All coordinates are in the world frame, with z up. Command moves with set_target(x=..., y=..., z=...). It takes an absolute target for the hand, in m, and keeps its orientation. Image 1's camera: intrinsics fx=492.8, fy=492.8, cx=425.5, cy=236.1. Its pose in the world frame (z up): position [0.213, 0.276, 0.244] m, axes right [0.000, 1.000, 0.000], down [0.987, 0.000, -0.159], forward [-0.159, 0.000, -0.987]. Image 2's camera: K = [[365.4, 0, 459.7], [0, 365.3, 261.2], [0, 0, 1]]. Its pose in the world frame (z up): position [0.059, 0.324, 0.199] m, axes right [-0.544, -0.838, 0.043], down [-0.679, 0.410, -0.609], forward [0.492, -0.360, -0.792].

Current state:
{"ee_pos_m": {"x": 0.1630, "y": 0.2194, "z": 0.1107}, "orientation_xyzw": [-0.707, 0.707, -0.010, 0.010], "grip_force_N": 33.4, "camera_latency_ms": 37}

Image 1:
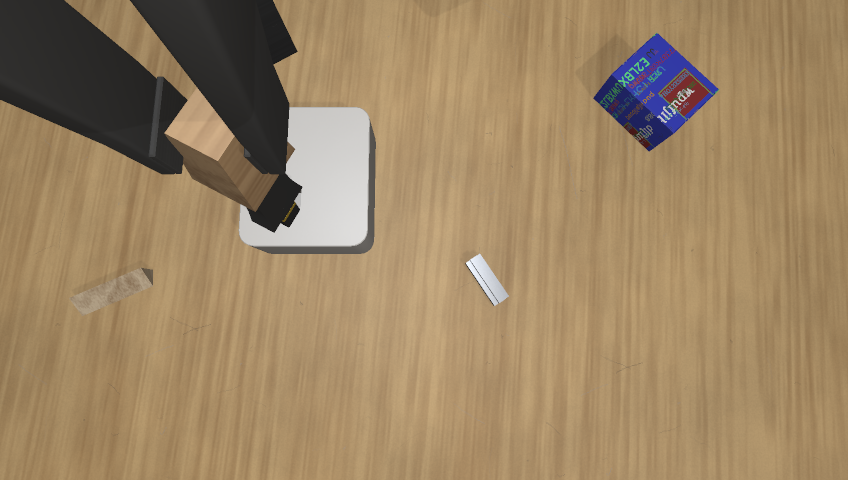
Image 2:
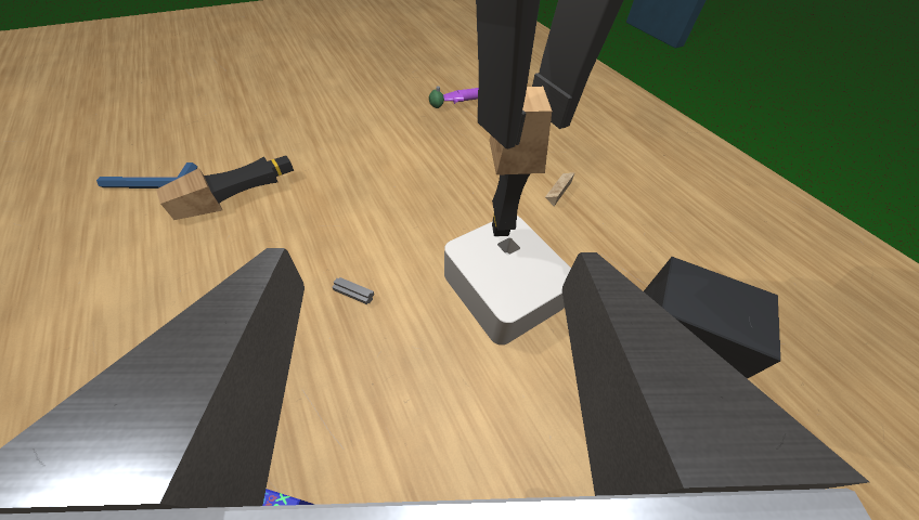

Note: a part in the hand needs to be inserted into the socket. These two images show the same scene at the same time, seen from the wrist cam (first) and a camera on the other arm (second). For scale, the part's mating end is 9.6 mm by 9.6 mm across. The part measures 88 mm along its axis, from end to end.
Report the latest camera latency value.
37 ms
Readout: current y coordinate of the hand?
0.2194 m
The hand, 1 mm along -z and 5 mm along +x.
set_target(x=0.1680, y=0.2194, z=0.1097)
